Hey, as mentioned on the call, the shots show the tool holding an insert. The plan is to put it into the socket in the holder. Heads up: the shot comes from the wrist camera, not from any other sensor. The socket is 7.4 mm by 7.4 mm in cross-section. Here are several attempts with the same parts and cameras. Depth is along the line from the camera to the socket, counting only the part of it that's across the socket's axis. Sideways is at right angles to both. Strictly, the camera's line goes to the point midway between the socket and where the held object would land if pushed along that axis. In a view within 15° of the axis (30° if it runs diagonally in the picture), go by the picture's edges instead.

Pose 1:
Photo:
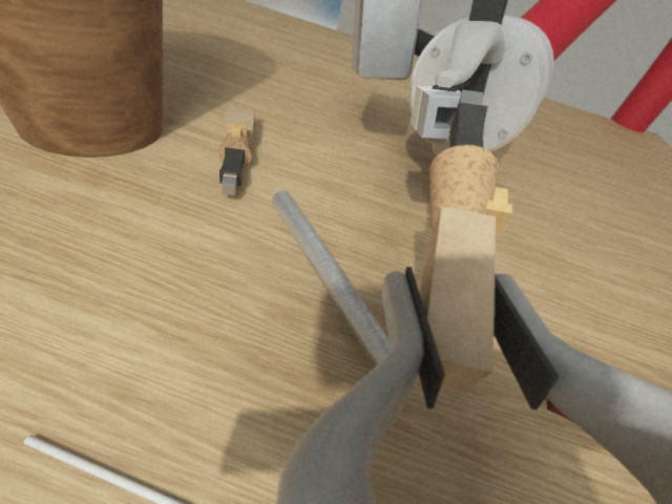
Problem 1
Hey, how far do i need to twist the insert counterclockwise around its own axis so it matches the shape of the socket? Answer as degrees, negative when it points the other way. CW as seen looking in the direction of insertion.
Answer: 0.0

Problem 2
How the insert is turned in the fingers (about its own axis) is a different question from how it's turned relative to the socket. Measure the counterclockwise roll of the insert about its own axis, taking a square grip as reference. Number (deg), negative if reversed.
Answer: 3.1

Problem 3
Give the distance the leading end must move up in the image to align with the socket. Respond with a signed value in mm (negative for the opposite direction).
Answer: -7

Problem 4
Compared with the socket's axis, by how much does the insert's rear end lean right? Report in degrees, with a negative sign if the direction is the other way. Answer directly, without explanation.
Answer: -15.2

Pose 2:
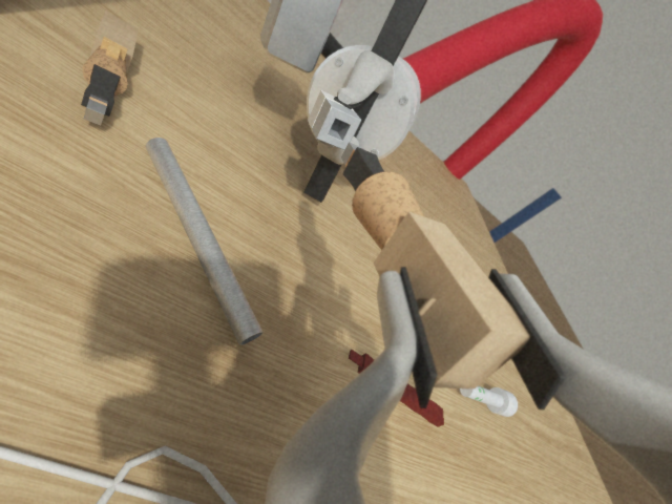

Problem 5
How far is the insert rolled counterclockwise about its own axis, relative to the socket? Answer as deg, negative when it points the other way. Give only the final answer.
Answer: 0.0

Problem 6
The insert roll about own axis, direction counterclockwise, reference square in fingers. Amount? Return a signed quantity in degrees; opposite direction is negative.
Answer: -25.0

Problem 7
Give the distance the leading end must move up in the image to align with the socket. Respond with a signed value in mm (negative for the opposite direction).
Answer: 0

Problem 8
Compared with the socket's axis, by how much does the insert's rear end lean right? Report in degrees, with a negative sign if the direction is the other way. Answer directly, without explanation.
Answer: 0.0

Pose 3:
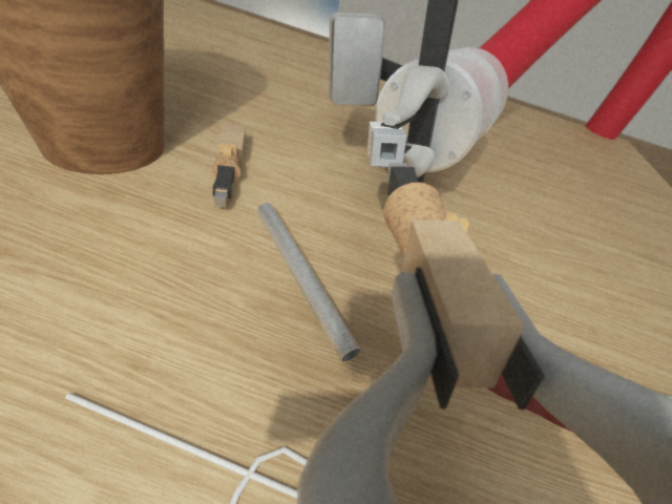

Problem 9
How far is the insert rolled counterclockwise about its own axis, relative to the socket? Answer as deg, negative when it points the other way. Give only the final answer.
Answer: 0.0

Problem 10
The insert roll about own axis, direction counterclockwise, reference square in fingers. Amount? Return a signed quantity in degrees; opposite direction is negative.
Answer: 0.0

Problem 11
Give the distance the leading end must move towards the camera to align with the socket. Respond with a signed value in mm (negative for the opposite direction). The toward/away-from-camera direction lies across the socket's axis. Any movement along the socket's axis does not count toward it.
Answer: 0

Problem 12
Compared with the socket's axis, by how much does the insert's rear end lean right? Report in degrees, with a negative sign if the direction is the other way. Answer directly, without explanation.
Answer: 0.0

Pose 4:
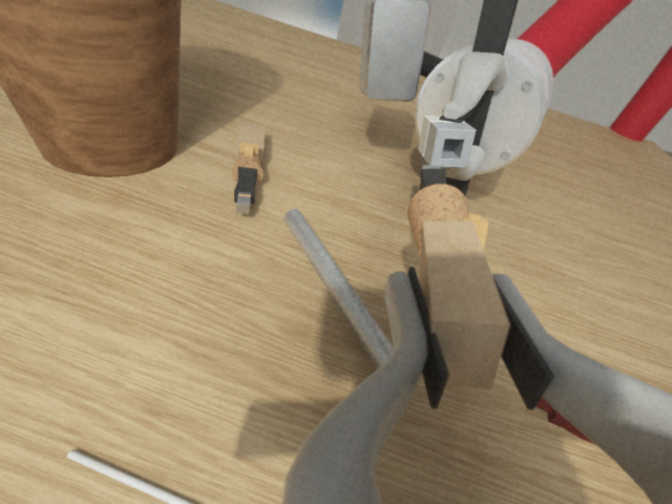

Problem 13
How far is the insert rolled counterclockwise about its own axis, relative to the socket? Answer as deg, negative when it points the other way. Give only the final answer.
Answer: 6.5

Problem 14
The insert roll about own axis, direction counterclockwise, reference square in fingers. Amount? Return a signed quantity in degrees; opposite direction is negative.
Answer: 6.5

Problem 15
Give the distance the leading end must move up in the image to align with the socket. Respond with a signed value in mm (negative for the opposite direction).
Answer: 9

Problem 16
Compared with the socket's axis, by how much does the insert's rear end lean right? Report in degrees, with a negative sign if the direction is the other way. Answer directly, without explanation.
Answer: -9.7

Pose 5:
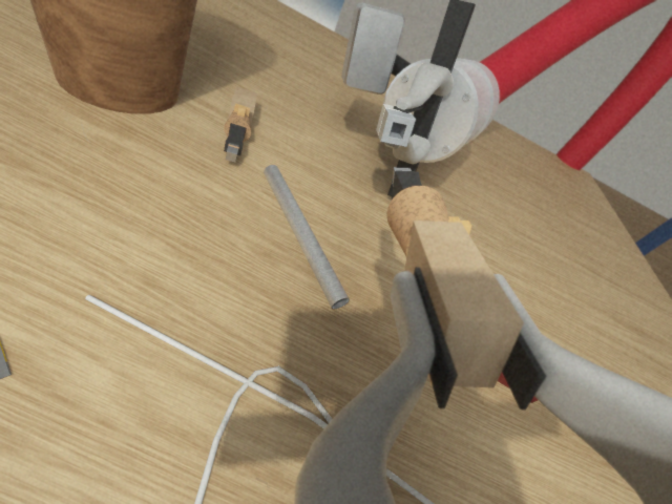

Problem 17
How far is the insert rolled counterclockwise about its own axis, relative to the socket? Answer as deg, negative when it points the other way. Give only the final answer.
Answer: 9.6

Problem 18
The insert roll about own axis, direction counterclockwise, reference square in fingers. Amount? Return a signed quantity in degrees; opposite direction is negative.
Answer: 0.0

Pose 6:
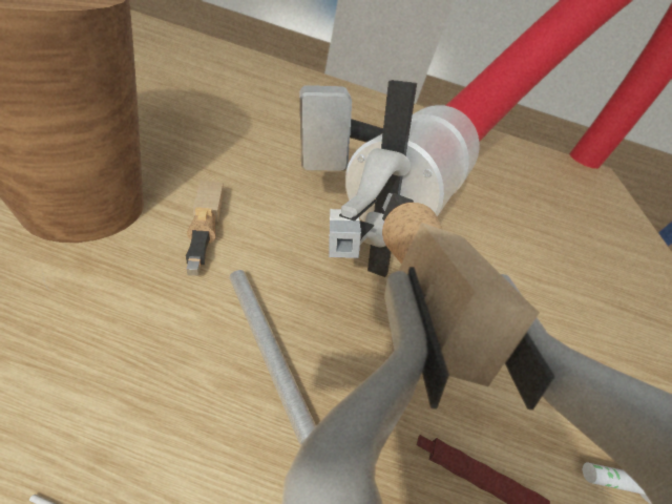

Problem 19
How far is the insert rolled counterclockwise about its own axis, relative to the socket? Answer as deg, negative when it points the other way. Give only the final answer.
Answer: -17.6

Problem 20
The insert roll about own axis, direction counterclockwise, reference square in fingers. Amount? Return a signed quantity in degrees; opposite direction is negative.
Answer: -17.6

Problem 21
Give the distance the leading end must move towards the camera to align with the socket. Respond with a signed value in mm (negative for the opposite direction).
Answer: -22

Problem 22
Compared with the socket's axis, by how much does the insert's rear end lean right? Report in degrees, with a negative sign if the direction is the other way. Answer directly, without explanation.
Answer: 2.6

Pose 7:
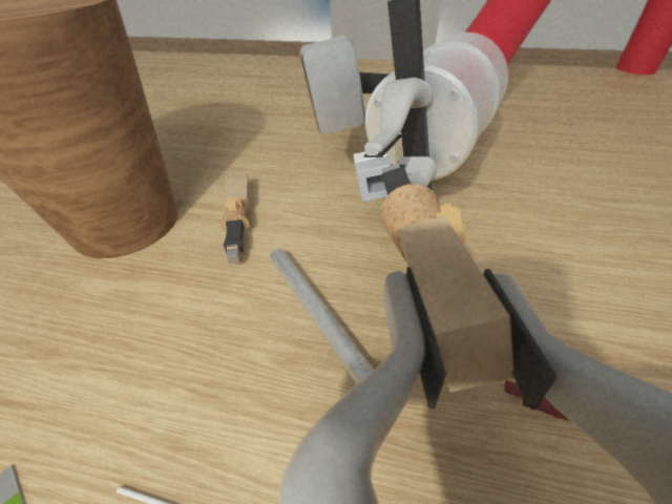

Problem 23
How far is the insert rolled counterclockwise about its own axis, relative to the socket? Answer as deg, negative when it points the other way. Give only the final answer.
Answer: 6.7

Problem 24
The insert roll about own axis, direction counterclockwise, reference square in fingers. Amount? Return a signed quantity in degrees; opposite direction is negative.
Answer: 20.9

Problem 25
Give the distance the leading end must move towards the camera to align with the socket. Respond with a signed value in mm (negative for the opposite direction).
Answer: -6

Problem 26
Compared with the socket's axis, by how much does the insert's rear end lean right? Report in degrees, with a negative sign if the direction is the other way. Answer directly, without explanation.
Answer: 1.2

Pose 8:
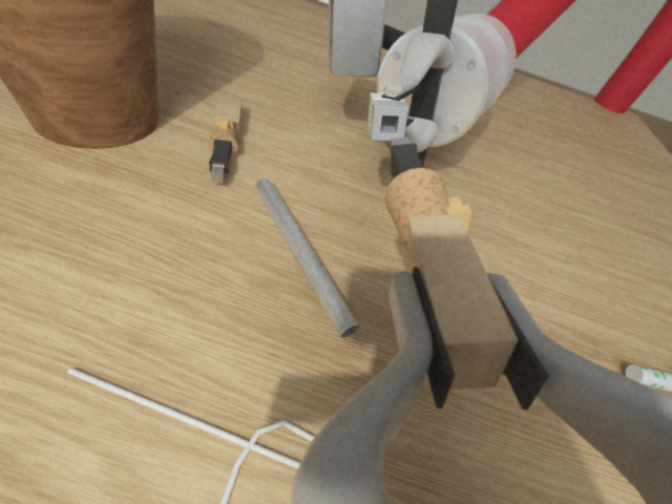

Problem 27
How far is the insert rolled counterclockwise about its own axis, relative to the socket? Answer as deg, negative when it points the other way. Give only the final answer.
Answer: 7.9

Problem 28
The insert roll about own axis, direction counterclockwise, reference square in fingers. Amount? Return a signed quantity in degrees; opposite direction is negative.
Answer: 7.9

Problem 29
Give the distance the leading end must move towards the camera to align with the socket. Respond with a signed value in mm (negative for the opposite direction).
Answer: 0
